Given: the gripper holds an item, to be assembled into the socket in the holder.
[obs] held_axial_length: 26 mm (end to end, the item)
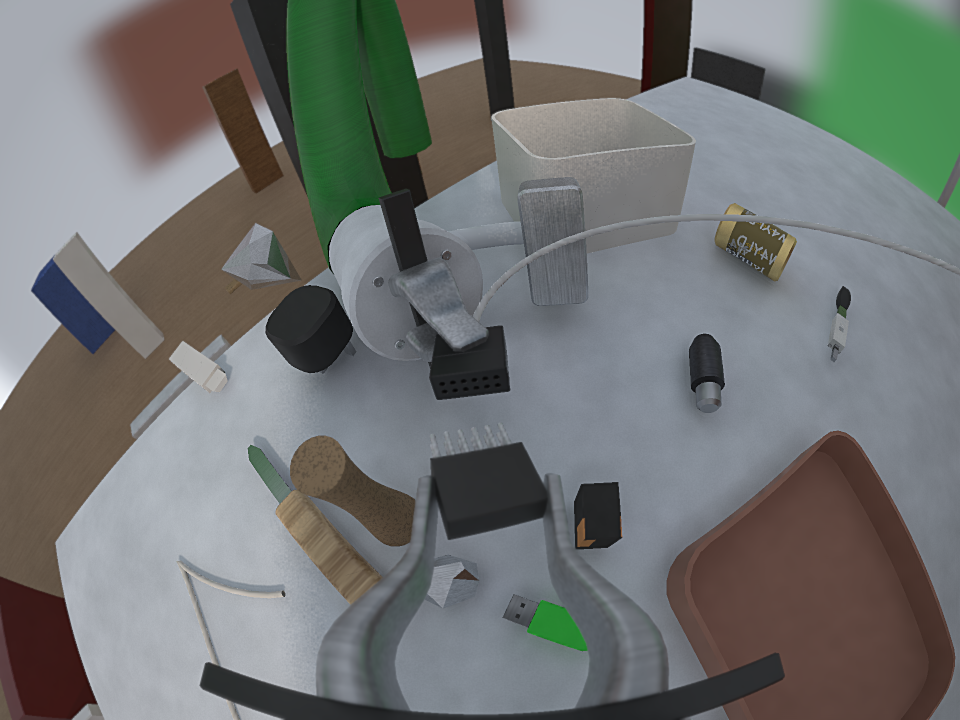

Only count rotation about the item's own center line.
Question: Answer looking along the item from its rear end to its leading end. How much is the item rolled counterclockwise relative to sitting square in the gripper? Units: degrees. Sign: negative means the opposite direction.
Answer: -5
